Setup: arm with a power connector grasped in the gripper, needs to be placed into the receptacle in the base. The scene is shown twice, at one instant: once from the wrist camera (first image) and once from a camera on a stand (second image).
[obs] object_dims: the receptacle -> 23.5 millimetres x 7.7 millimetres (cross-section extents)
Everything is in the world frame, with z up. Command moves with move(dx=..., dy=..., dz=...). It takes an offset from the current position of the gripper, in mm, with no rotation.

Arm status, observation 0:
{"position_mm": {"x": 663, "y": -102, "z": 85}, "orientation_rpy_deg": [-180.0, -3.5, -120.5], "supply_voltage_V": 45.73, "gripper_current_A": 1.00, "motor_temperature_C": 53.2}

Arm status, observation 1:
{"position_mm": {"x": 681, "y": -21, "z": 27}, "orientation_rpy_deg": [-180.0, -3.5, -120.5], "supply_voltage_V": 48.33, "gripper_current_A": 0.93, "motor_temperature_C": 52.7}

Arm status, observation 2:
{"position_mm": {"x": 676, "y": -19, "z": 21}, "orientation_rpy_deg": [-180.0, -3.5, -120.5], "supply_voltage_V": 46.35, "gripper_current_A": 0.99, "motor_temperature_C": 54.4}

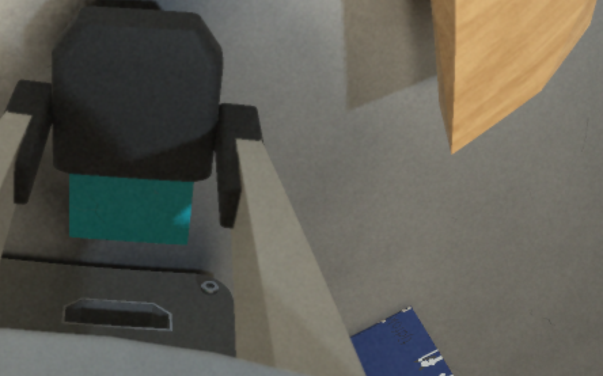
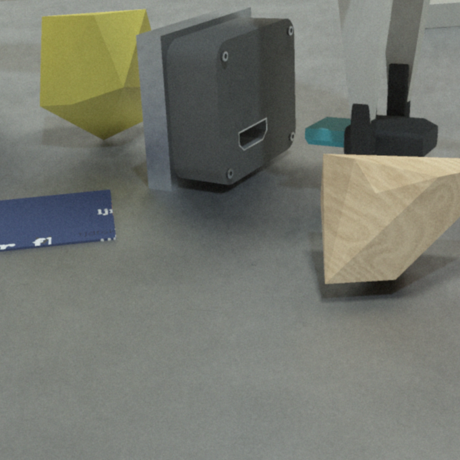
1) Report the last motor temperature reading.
54.4 C
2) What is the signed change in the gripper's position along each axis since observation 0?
{"x": 13, "y": 83, "z": -64}
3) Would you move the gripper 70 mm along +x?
move(dx=70, dy=0, dz=0)
